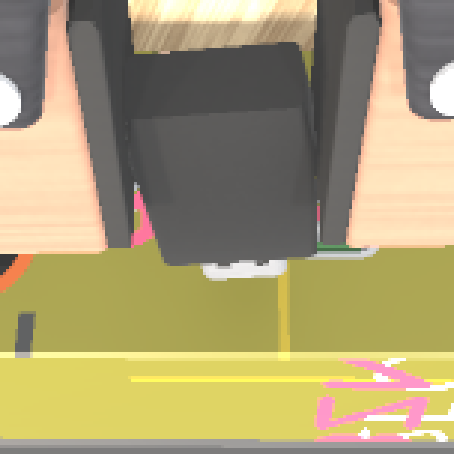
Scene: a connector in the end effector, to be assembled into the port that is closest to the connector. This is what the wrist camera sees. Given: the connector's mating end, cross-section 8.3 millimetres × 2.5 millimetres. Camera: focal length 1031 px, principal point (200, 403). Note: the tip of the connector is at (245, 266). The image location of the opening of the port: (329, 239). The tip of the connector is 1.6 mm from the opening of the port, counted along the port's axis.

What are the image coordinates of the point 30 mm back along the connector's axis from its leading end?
(213, 83)
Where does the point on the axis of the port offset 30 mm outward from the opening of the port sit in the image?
(362, 5)
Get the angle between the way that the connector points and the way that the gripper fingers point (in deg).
10 degrees
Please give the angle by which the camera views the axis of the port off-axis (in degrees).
36 degrees
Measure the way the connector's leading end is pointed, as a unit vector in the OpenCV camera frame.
[0.12, 0.31, 0.94]
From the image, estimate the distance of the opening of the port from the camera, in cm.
10.6 cm
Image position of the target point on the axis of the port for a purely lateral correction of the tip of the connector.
(331, 230)
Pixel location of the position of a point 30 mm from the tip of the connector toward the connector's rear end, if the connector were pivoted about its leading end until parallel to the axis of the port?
(248, 32)
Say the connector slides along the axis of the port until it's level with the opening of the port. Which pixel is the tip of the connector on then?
(245, 276)
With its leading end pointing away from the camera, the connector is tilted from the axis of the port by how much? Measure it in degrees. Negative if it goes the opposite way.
9
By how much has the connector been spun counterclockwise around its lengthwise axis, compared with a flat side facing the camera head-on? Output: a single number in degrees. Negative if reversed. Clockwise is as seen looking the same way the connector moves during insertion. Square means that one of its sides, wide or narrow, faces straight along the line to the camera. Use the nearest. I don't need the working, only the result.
-8
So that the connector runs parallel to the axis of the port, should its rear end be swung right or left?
Right
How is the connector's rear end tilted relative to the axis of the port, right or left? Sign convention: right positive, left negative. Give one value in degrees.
-4
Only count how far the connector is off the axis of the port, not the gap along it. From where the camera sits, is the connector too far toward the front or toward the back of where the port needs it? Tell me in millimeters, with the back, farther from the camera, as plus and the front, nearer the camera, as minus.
-5.1 mm
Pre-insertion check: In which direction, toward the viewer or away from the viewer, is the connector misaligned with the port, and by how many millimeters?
Toward the viewer, 5.1 mm
